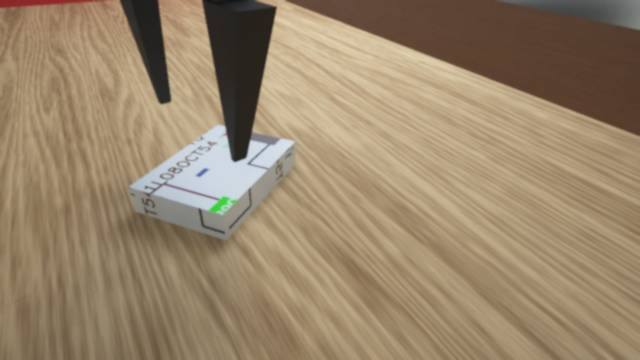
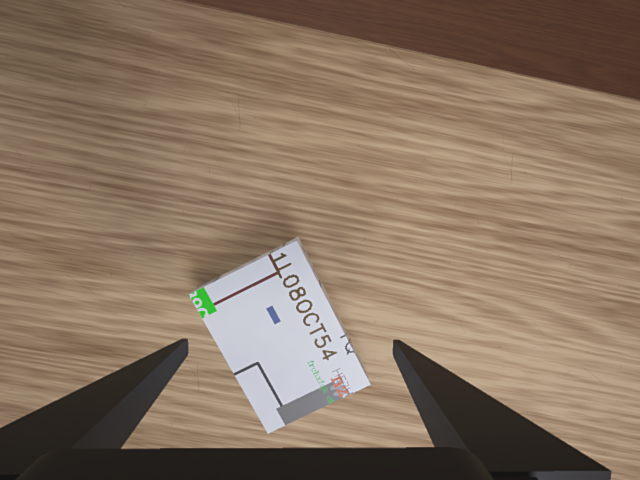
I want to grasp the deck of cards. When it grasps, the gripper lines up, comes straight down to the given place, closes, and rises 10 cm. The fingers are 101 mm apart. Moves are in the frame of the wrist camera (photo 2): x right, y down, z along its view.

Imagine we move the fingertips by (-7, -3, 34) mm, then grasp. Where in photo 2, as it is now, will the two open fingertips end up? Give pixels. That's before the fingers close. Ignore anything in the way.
(200, 321) and (369, 322)

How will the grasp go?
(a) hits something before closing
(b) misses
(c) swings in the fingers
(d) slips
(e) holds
e
